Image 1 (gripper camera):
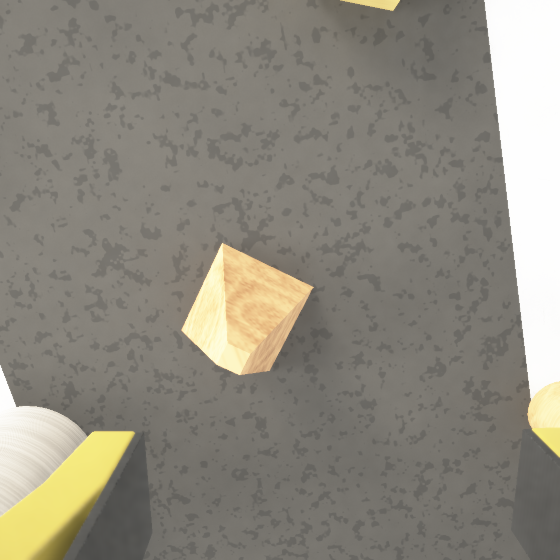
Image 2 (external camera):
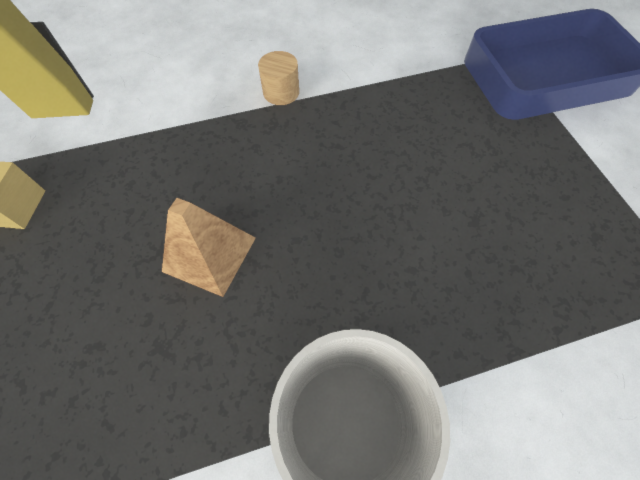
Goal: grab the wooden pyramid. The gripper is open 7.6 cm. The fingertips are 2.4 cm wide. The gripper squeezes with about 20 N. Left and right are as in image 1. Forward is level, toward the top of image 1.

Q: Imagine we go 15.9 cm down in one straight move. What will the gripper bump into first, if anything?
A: The wooden pyramid
